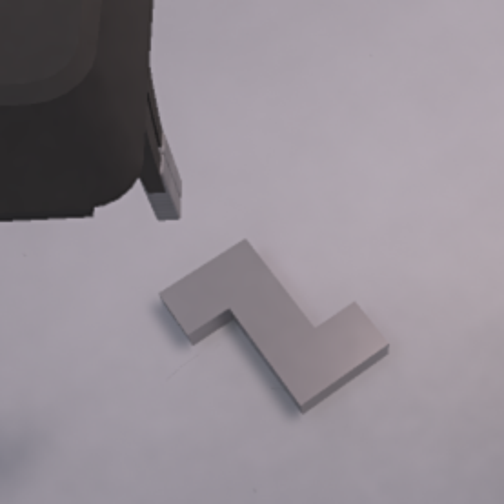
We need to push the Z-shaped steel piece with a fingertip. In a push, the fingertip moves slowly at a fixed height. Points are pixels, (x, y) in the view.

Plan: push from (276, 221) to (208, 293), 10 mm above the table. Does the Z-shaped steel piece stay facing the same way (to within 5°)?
No
